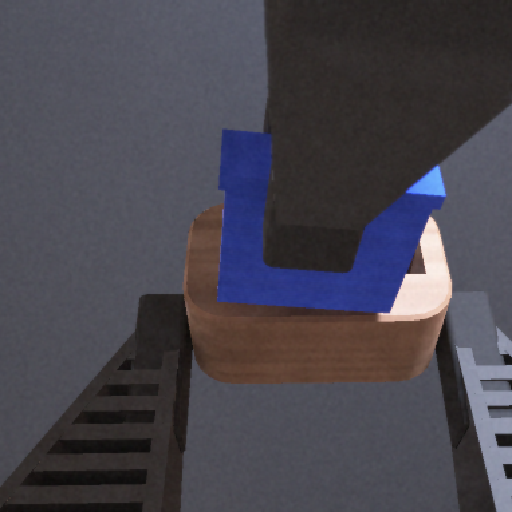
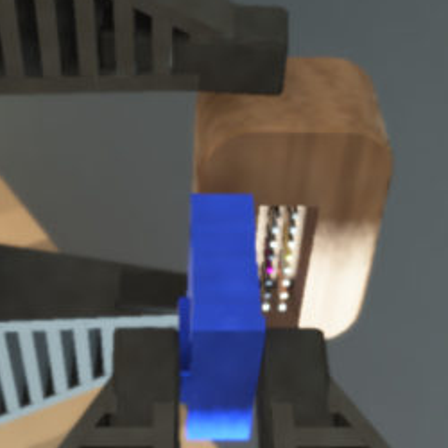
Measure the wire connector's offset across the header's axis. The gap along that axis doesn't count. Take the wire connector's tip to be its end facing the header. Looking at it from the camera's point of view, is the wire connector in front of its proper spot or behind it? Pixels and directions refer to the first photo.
front
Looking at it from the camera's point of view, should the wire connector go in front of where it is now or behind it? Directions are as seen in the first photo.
behind
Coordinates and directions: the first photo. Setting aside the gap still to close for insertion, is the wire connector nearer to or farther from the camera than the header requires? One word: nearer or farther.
nearer
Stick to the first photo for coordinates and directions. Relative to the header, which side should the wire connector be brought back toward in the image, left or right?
Right
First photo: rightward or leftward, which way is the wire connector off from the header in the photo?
leftward
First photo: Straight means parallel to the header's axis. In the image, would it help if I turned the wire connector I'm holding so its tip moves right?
Yes
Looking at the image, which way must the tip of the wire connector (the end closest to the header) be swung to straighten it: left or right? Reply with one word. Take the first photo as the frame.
right
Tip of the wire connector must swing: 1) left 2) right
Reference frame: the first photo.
2
